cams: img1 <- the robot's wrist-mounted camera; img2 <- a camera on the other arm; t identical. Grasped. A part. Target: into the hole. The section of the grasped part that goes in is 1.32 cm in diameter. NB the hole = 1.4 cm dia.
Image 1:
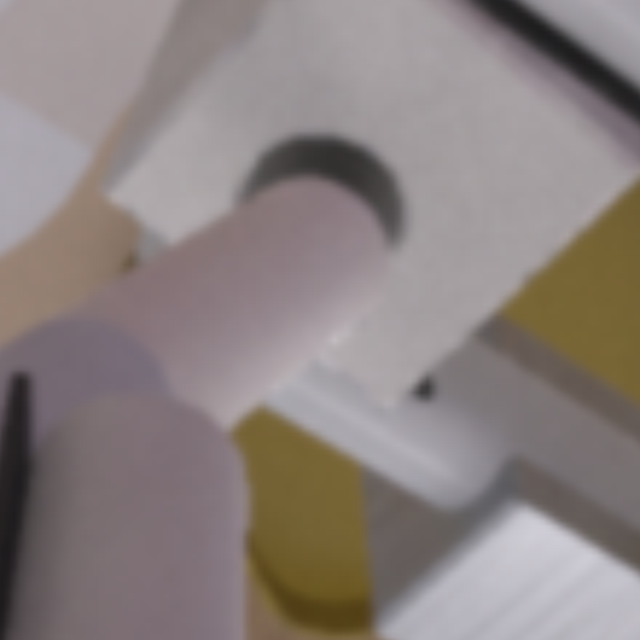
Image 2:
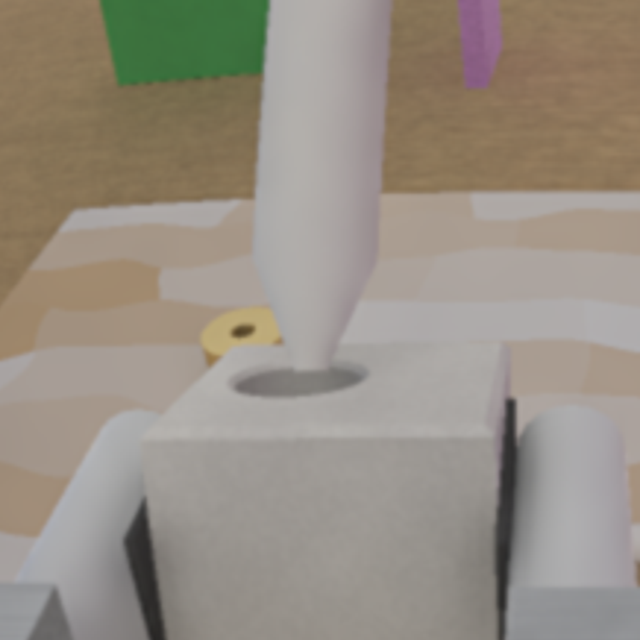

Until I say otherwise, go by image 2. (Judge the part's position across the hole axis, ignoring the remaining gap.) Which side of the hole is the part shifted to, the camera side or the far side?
The camera side, 3.3 mm.
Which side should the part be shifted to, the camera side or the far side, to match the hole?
The far side, 3.3 mm.
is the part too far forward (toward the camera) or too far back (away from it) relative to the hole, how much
too far forward, 3.3 mm
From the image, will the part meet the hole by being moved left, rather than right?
Yes
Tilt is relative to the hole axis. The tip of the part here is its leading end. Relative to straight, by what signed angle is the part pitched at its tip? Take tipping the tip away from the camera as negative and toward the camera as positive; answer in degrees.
+18°
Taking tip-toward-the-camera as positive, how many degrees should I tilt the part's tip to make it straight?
-18 degrees
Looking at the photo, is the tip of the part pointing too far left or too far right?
It's pointing too far left.
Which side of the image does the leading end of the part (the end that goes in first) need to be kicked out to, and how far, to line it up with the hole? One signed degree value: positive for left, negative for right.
-6°
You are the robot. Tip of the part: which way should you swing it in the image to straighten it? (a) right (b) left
a
